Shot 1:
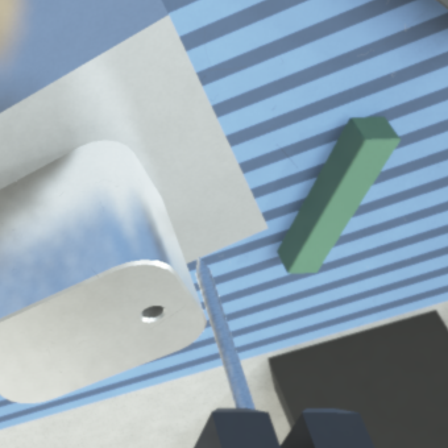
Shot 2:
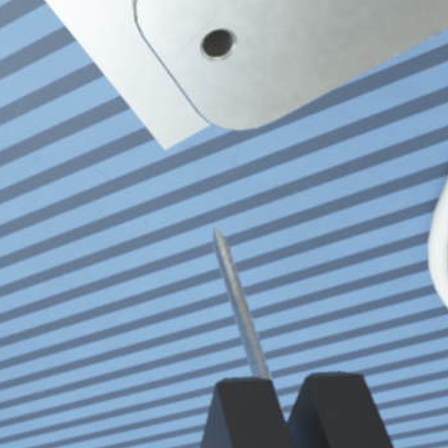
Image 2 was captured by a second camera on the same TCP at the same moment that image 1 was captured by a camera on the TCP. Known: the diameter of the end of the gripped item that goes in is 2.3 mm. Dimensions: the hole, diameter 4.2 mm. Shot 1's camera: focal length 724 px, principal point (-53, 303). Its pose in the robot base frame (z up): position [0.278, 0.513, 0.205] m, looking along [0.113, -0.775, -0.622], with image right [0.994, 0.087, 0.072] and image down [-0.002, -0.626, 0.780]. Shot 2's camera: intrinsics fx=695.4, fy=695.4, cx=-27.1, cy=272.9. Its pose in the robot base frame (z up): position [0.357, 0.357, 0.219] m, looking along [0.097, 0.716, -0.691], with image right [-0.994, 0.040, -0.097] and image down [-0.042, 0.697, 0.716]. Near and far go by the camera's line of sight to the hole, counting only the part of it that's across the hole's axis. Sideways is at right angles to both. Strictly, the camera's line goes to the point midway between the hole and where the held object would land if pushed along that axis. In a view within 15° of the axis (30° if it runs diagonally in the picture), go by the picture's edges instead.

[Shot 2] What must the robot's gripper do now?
Swing the gripped item's tail end 3.6° left and 4.3° towards the camera, pivoting on its tip. Move the gripped item 7 mm right and 26 mm towards the camera. Then push it straight in.
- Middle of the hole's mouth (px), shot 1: (153, 313)
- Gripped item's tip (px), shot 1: (198, 257)
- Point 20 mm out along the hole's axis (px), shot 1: (181, 403)
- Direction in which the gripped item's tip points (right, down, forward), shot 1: [0.01, -0.75, 0.66]
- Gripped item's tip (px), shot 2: (215, 227)
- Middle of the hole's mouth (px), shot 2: (218, 45)
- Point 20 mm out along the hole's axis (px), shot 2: (242, 124)
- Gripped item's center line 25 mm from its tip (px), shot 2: (255, 356)
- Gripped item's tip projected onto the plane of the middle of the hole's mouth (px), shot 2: (207, 190)
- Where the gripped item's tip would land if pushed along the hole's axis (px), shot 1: (181, 214)
